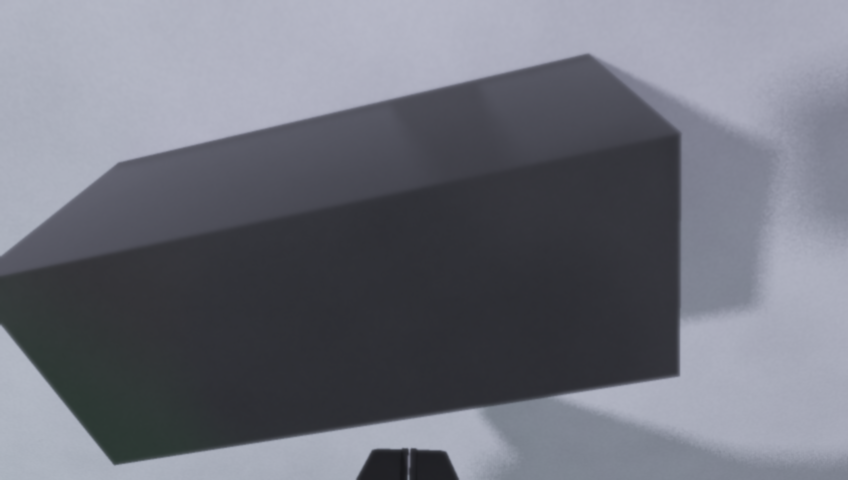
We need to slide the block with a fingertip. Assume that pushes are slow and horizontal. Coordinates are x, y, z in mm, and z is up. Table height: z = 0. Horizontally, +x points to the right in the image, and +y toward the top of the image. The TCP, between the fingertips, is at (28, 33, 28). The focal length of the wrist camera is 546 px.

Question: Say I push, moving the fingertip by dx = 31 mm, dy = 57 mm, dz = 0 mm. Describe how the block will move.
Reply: It slides, and turns counterclockwise by about 30° (seen from above).

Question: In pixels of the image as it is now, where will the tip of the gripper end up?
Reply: (605, 217)

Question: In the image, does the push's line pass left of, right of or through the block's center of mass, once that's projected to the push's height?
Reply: Right of it
